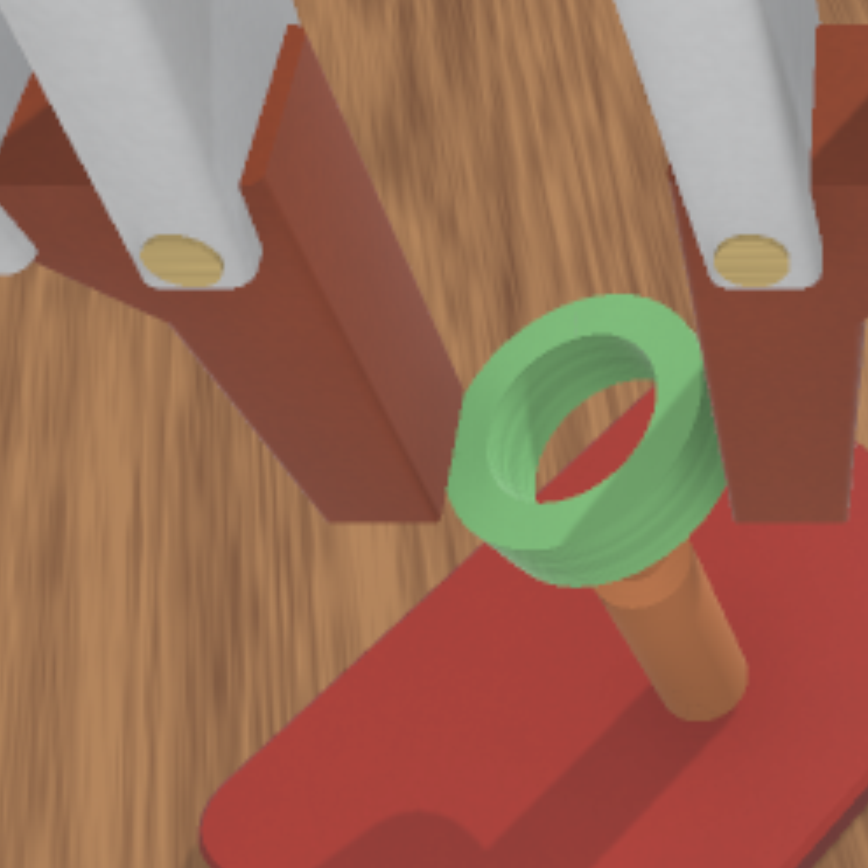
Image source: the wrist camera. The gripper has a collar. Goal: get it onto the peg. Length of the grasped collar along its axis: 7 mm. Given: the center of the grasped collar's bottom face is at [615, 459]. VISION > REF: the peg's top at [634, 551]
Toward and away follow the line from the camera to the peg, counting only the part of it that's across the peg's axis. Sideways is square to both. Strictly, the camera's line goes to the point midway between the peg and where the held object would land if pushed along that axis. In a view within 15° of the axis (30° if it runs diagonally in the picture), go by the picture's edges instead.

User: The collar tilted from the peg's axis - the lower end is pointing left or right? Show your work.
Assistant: Lower end at [615, 459]
10 mm back along its center line: [553, 400]
If it were straight, that would be at [583, 395]
The difference has a component of 29.1 px left
At about 12.61 px/mm, that's 29.1 / 12.61 = 2.3 mm
Its tail end leans asin(2.3 / 10) = 13° that way, so its lower end points right
=> right

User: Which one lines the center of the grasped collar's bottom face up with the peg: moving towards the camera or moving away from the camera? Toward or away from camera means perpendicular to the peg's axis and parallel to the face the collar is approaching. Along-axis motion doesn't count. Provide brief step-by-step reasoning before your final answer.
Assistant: Lower end at [615, 459], peg at [634, 551]
Gap along the axis ≈ 7.4 mm
Pushed straight on, it lands at [637, 501]
Its miss has a component of 43.3 px away from the camera
Scale that way ≈ 9.49 px/mm
Offset = 43.3 / 9.49 = 4.6 mm
=> towards

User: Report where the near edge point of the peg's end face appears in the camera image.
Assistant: [648, 576]

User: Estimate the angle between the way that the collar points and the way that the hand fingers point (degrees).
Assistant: 21
